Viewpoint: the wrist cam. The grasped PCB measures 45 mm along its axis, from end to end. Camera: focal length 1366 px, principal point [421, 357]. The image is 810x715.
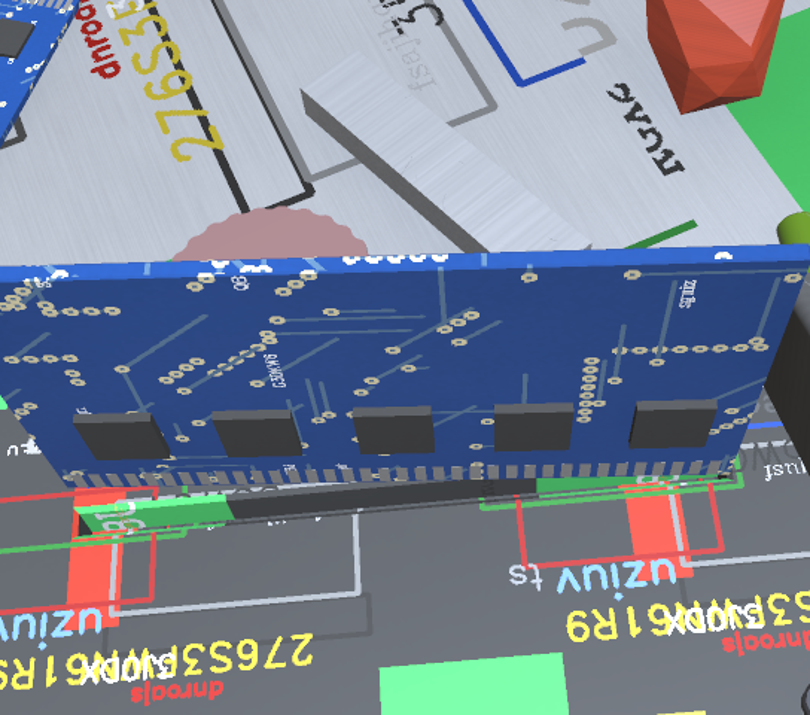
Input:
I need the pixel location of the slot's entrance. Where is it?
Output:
[398, 494]
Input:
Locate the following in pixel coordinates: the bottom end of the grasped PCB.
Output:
[395, 475]
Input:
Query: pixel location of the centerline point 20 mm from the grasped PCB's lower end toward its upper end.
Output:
[382, 396]
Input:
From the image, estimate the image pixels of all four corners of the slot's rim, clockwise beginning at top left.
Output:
[81, 511], [719, 454], [724, 476], [79, 533]
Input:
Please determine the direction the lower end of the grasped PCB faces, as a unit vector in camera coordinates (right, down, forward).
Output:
[0.05, 0.47, 0.88]
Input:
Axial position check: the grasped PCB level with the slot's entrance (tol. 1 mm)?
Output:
No
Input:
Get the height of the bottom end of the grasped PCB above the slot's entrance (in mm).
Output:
5.2
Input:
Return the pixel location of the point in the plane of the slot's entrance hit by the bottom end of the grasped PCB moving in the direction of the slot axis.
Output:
[399, 494]
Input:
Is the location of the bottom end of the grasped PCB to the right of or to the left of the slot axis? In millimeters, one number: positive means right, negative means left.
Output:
+0.1
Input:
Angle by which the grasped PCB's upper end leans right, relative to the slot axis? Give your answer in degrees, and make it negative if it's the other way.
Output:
+1
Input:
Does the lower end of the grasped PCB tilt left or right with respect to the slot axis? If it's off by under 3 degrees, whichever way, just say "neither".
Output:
neither
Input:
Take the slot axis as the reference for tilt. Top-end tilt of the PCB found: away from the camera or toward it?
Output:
The top end is tilted 3° toward the camera.
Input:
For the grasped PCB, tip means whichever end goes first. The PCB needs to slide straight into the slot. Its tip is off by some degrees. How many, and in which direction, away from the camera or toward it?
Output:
3 degrees, away from the camera.
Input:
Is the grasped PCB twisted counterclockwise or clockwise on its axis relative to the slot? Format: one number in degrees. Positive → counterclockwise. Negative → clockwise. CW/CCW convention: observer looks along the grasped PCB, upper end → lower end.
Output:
-4
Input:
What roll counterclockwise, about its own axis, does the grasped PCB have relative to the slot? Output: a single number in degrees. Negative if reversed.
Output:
-4
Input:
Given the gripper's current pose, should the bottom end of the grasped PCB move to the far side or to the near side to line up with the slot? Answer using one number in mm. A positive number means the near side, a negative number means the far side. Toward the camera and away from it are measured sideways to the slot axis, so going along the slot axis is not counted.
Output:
-0.1
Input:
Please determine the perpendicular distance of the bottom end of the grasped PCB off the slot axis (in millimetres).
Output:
0.1
